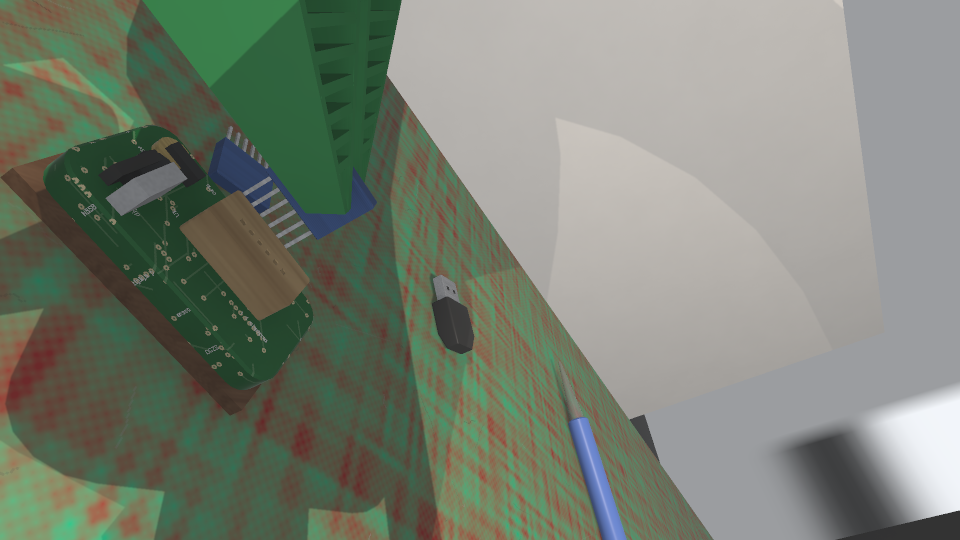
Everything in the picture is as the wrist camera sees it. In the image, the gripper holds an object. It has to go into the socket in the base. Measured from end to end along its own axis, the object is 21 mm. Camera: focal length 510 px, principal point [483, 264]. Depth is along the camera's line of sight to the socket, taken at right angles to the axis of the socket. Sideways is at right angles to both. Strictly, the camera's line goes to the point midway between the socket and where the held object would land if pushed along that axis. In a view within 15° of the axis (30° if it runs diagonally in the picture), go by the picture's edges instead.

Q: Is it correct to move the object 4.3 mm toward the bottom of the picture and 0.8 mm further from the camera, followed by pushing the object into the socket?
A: Not yet. Tilt the object's tail end 5 degrees nearer to the camera, pivoting on its tip. Then make that move, and slide it straight in.
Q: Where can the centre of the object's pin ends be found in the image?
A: [265, 220]
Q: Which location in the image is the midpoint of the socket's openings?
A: [263, 247]
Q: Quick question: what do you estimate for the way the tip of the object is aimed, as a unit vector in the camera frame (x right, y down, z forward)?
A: [-0.87, 0.44, 0.22]
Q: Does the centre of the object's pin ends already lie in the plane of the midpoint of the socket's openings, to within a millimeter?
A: no
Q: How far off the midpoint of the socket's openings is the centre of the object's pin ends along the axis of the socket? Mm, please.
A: 4.6 mm
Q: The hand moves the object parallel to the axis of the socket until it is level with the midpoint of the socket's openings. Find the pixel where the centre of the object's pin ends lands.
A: [248, 230]
